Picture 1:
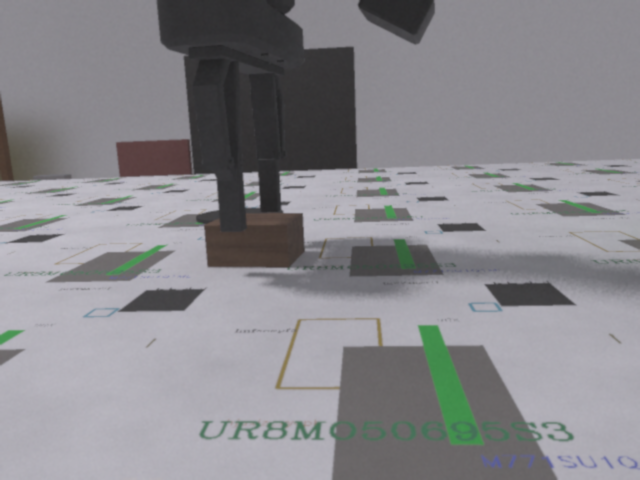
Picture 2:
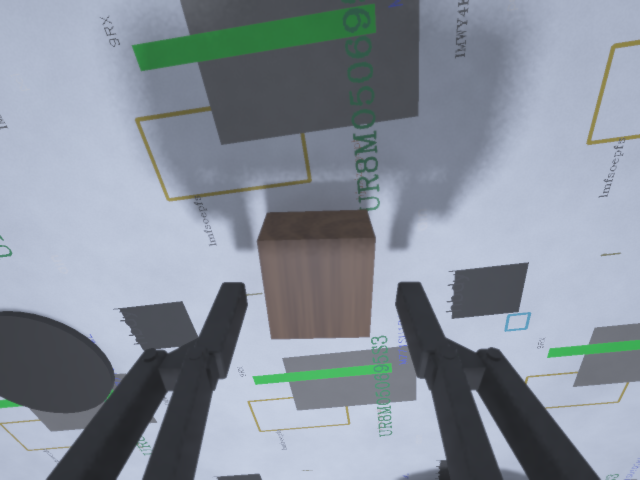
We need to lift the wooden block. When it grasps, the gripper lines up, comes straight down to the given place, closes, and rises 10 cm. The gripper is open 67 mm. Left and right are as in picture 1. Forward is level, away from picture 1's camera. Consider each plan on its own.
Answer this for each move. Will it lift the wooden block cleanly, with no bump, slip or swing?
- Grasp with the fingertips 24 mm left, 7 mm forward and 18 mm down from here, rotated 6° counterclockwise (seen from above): Yes
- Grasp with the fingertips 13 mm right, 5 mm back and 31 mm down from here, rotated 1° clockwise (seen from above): No
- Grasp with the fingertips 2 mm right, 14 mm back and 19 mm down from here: No
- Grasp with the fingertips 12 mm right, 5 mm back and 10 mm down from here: Yes
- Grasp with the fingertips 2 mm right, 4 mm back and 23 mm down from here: Yes
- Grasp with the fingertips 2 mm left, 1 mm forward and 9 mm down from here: Yes
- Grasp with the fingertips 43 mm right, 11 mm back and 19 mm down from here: No
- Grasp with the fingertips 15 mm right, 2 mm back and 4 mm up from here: No
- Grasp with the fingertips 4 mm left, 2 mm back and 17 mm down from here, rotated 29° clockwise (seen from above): No
